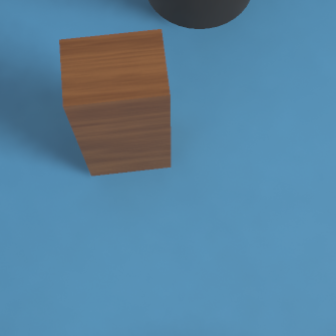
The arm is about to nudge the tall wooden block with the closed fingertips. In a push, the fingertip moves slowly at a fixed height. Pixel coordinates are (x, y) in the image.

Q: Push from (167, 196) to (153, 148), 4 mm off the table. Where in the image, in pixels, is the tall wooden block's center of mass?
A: (122, 111)

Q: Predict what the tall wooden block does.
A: It slides, and turns counterclockwise by about 15° (seen from above).
